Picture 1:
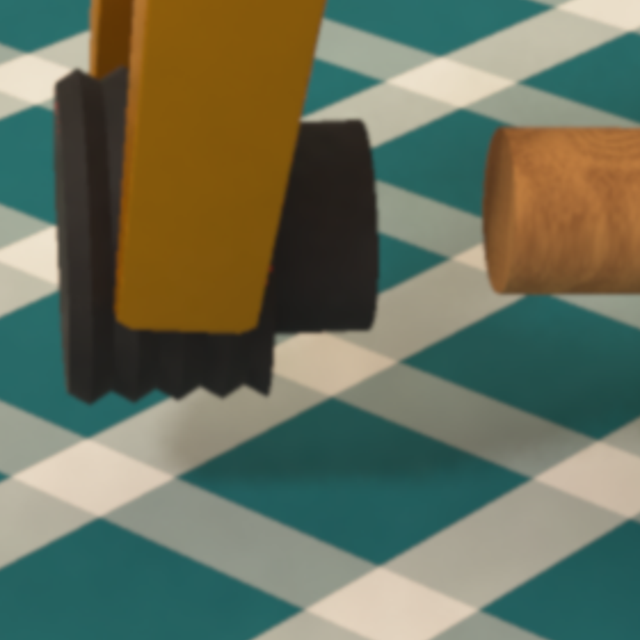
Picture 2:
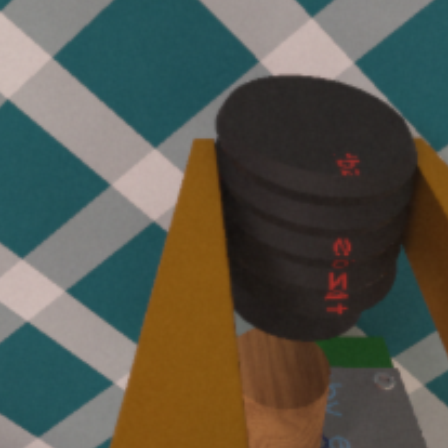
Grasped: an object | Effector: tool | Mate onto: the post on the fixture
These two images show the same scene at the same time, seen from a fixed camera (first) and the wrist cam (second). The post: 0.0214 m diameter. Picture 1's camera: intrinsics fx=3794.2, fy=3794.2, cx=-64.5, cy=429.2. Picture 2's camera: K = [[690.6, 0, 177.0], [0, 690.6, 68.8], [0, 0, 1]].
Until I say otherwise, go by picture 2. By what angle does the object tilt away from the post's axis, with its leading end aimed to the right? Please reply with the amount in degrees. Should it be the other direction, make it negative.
0
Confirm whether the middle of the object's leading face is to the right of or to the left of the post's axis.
Right
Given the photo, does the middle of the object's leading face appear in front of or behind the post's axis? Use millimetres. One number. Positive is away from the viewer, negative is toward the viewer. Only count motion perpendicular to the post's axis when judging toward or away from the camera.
3.4
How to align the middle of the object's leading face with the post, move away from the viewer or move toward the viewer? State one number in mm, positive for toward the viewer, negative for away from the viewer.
3.4
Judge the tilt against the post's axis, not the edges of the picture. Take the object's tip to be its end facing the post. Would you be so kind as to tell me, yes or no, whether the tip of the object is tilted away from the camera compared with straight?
No
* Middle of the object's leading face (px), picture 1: (366, 224)
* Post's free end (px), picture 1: (498, 210)
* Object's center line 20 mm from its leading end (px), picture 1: (210, 232)
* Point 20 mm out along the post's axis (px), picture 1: (343, 210)
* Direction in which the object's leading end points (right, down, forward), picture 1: [1.00, -0.05, 0.00]
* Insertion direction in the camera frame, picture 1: [1.00, 0.00, 0.05]
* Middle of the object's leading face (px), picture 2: (293, 293)
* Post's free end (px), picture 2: (278, 364)
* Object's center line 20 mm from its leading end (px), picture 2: (303, 208)
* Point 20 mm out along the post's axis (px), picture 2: (286, 290)
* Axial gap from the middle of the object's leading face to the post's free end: 16.6 mm
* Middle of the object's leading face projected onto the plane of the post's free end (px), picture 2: (286, 353)
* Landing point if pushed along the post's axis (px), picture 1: (493, 225)
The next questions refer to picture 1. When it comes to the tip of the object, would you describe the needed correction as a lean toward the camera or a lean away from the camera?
Away
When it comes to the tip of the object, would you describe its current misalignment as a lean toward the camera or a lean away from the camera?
Toward
